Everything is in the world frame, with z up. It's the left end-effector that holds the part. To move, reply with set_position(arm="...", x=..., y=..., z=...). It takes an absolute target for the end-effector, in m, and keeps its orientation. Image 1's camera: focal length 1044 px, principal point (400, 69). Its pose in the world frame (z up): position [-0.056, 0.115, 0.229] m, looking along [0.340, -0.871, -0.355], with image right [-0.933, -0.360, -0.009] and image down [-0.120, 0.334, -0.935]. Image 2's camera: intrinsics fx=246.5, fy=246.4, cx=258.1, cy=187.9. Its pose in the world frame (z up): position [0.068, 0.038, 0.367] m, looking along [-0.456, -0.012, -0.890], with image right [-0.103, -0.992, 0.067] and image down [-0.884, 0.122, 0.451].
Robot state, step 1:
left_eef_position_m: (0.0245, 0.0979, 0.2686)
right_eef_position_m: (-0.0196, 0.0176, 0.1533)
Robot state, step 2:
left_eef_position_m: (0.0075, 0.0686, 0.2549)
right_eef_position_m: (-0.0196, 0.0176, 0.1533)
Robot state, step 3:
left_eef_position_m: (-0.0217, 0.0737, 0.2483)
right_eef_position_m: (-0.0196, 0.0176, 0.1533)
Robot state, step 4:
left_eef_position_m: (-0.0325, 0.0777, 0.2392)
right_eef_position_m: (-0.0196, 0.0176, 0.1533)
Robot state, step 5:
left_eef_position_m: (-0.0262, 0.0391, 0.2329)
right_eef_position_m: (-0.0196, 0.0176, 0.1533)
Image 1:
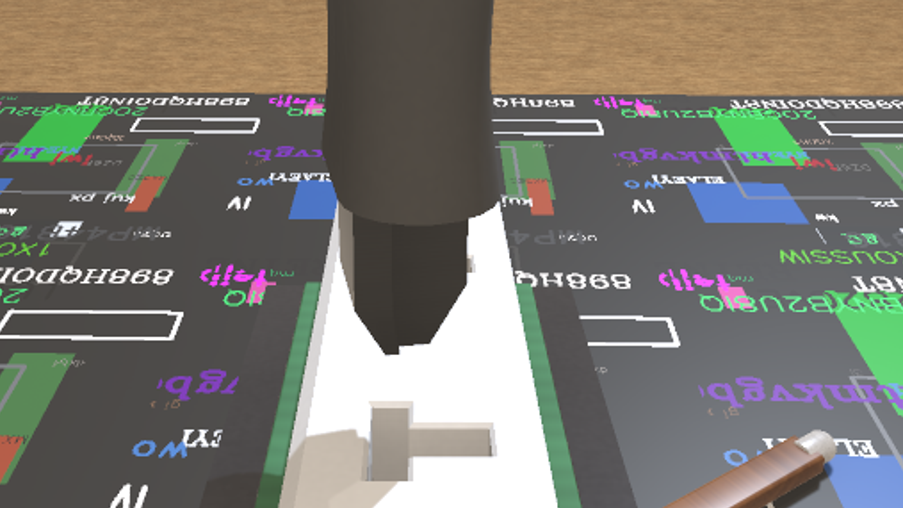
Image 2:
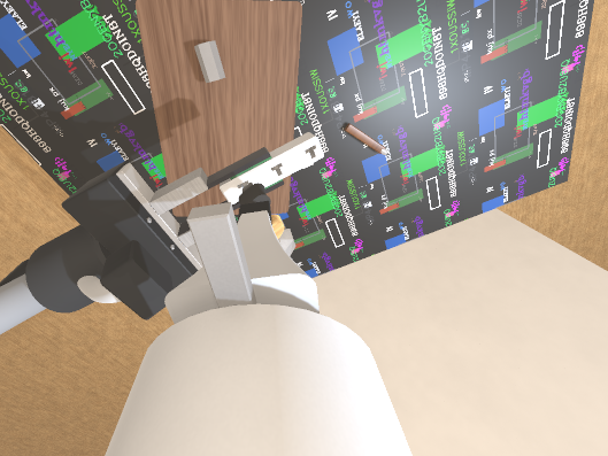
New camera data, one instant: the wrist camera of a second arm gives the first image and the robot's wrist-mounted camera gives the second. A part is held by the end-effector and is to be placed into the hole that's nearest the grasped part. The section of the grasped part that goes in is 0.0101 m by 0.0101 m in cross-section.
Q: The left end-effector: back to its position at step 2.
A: set_position(arm="left", x=0.0075, y=0.0686, z=0.2549)
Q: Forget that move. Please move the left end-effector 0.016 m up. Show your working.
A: Now at (-0.0262, 0.0391, 0.2329)
Move by (0.0000, 0.0000, 0.0160)
x: -0.0262 + 0.0000 = -0.0262
y: 0.0391 + 0.0000 = 0.0391
z: 0.2329 + 0.0160 = 0.2489
=> set_position(arm="left", x=-0.0262, y=0.0391, z=0.2489)
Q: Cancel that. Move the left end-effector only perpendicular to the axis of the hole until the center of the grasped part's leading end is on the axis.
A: set_position(arm="left", x=-0.0297, y=0.0425, z=0.2333)
